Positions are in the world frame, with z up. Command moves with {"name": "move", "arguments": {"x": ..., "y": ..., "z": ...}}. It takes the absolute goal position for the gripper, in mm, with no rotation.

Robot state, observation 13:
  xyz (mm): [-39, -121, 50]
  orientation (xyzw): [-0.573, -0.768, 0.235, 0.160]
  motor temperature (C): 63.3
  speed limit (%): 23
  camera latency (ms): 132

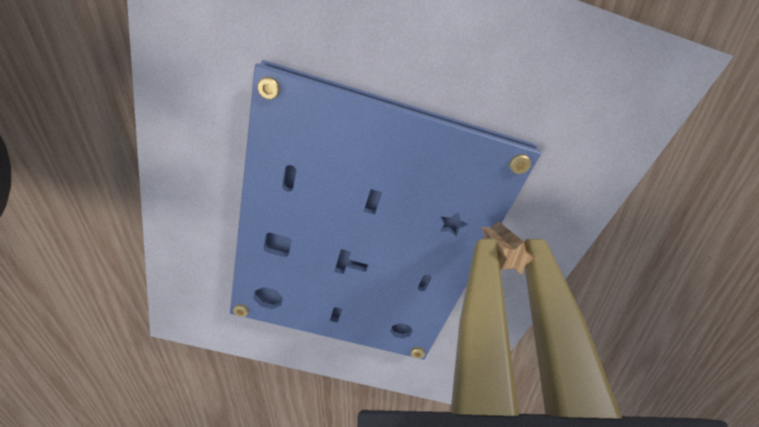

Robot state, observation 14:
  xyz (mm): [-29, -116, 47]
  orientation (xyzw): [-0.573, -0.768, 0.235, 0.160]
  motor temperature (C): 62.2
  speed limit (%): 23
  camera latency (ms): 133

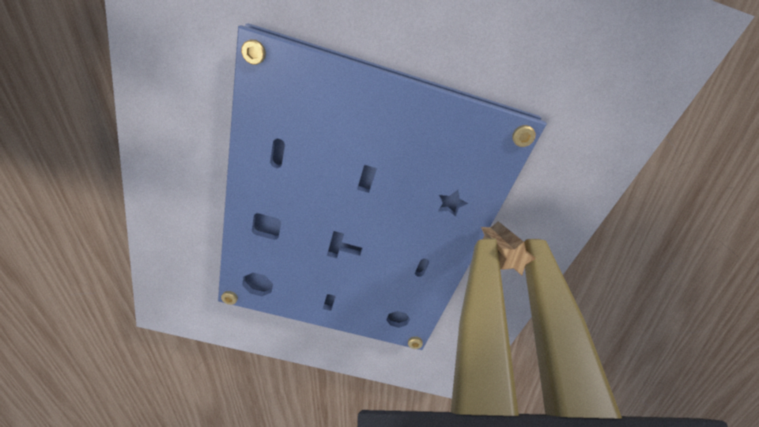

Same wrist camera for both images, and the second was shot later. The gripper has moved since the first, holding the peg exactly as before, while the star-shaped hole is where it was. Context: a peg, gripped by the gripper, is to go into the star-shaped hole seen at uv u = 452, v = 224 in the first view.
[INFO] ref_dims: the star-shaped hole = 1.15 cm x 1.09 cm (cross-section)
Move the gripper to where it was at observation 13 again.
{"name": "move", "arguments": {"x": -39, "y": -121, "z": 50}}
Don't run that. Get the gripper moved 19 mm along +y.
{"name": "move", "arguments": {"x": -29, "y": -97, "z": 47}}
